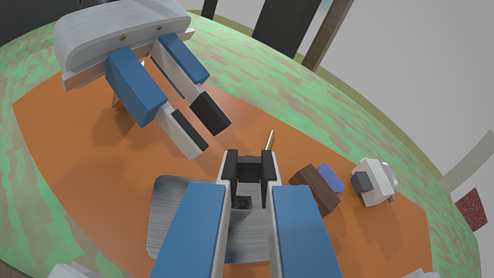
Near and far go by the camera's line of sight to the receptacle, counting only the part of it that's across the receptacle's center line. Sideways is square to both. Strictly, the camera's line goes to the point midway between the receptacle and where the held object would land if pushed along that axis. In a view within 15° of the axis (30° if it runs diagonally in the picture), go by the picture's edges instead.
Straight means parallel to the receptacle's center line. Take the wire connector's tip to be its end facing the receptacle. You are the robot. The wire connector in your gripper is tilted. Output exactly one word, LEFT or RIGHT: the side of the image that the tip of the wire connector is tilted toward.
RIGHT

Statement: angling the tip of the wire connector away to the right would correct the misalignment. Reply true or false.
false

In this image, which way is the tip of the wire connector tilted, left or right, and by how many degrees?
Right, 19 degrees

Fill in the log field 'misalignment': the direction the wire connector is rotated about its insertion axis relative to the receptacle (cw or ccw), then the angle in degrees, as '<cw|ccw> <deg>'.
cw 9

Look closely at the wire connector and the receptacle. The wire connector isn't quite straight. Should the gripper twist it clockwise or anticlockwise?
anticlockwise

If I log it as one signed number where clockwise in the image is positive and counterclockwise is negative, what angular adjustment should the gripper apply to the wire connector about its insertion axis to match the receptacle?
-9°

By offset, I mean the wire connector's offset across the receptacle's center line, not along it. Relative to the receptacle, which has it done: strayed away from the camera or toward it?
away
